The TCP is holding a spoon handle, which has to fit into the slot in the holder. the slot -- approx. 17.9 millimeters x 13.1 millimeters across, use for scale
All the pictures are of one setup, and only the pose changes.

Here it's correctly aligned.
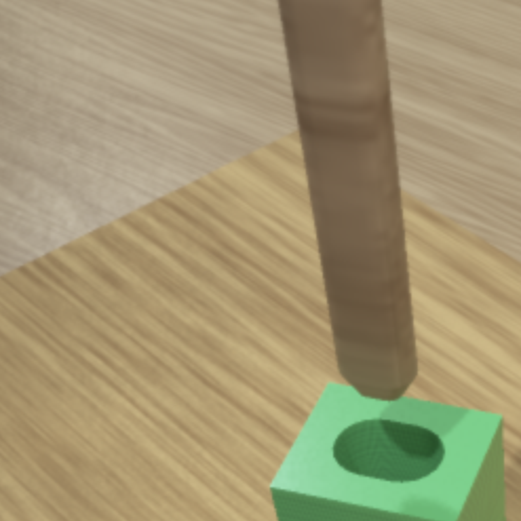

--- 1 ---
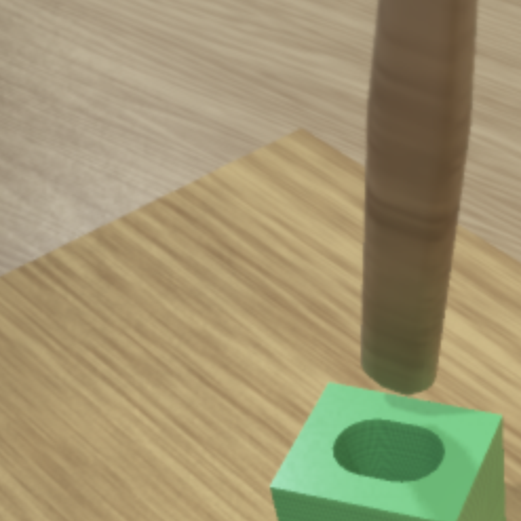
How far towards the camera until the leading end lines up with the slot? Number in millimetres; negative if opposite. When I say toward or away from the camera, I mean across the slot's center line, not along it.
9.8
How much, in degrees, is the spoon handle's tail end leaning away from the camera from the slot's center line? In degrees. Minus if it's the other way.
-21
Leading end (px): [397, 379]
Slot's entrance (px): [388, 449]

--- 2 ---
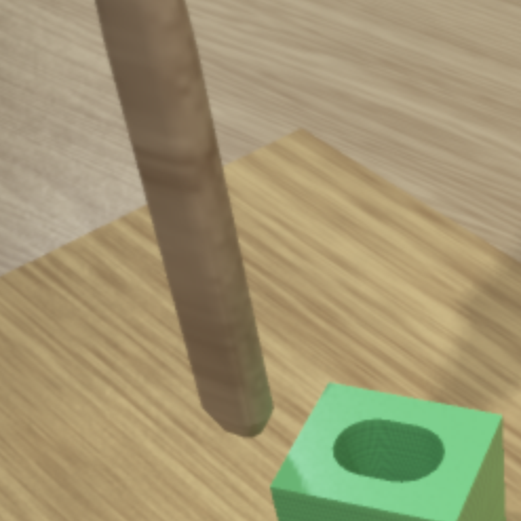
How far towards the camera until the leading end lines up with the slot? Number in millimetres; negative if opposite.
8.6
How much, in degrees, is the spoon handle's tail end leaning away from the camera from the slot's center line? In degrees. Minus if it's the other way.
3
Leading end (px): [242, 426]
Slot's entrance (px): [388, 449]

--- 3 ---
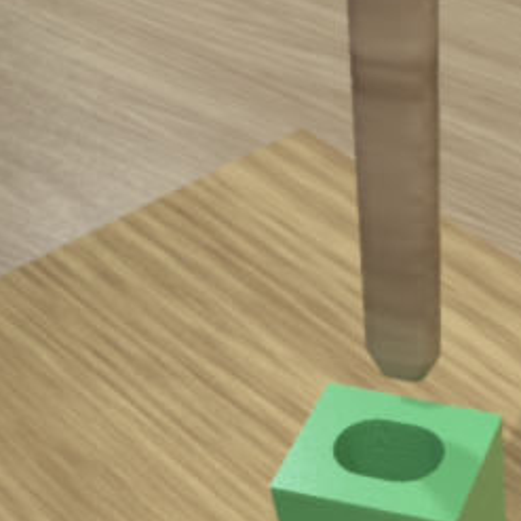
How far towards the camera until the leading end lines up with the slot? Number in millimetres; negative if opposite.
8.3
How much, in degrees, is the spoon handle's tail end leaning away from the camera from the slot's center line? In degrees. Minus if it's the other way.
11
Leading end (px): [403, 373]
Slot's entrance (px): [388, 449]

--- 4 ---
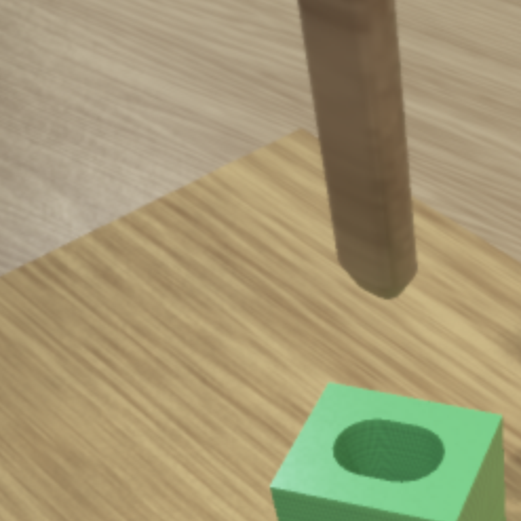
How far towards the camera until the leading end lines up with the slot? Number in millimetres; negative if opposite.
5.9
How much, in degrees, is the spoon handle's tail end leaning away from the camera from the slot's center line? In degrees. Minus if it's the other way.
-8
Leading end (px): [379, 284]
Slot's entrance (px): [388, 449]
